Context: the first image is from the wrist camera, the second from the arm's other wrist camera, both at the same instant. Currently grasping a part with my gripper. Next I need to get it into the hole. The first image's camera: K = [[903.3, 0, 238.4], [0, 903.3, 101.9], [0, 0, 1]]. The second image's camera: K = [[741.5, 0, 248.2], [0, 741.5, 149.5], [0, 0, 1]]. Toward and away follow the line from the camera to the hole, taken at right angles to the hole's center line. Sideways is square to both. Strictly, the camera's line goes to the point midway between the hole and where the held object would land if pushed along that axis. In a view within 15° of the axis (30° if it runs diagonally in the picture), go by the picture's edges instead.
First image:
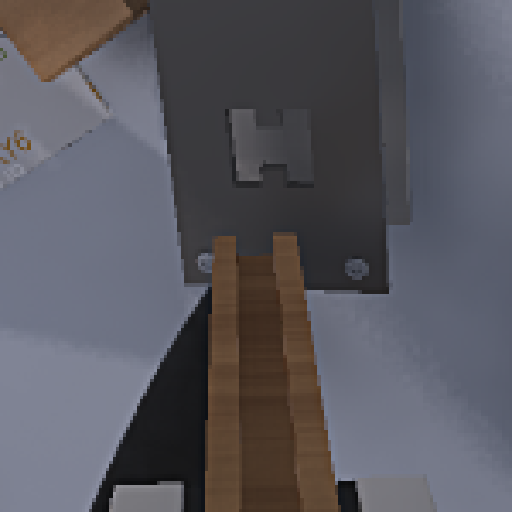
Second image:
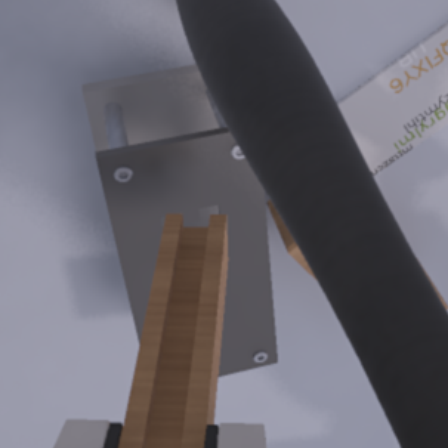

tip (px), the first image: (255, 271)
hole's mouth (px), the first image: (269, 148)
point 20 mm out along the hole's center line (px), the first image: (242, 194)
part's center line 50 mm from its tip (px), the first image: (268, 490)
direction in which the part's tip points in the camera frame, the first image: [-0.01, -0.32, 0.95]
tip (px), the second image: (197, 237)
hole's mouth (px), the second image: (193, 233)
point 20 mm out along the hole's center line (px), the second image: (208, 285)
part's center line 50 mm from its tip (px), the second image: (171, 426)
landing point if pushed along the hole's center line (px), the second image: (184, 189)
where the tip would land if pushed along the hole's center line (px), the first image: (279, 221)
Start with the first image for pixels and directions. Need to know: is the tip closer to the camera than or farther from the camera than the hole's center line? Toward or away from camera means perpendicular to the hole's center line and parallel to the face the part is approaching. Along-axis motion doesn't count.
farther
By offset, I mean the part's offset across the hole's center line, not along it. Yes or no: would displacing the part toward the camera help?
Yes
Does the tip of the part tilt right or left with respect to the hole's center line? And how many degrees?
left, 14°
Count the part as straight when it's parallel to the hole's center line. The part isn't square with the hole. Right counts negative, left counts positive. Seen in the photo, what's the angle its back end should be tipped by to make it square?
14°
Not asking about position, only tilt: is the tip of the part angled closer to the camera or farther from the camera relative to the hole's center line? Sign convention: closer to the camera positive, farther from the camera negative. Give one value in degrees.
-7
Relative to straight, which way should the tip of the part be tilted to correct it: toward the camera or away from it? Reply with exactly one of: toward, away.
toward
